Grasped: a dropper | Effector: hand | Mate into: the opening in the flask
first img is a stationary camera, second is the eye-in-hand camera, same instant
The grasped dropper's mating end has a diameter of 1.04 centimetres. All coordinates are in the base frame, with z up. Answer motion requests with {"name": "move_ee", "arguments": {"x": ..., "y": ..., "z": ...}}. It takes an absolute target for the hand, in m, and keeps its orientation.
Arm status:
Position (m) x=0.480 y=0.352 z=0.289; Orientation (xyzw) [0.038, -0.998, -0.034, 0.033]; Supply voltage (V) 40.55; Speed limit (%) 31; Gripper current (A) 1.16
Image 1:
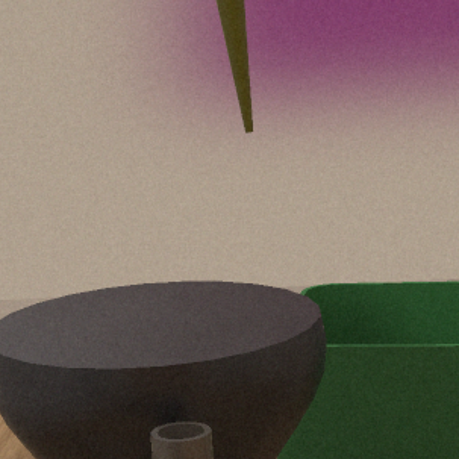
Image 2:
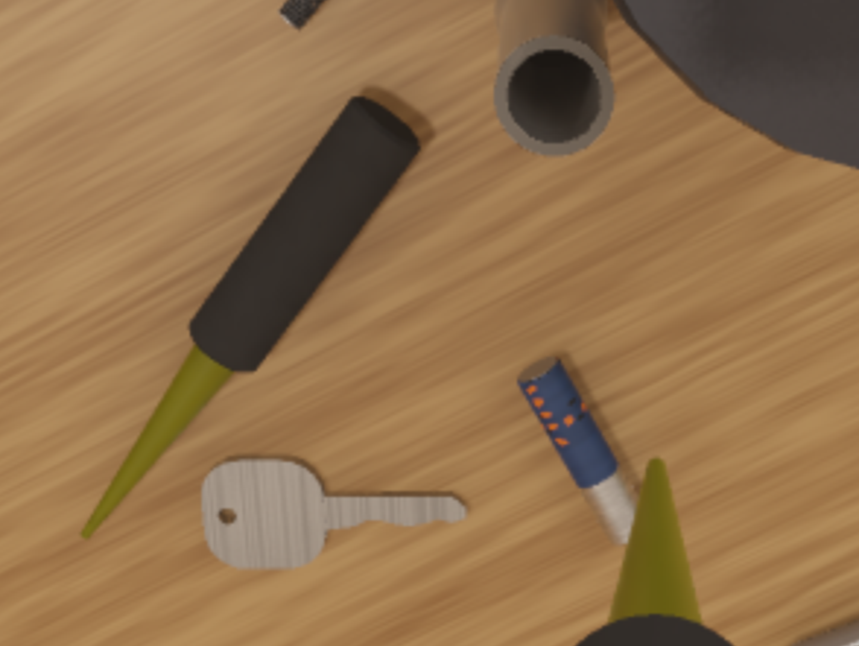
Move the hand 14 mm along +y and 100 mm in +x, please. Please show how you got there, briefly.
Now at x=0.480 y=0.352 z=0.289
Move by x=0.100 y=0.014 z=0.000
x: 0.480 + 0.100 = 0.580
y: 0.352 + 0.014 = 0.366
z: 0.289 + 0.000 = 0.289
Answer: {"name": "move_ee", "arguments": {"x": 0.580, "y": 0.366, "z": 0.289}}
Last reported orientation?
[0.038, -0.998, -0.034, 0.033]
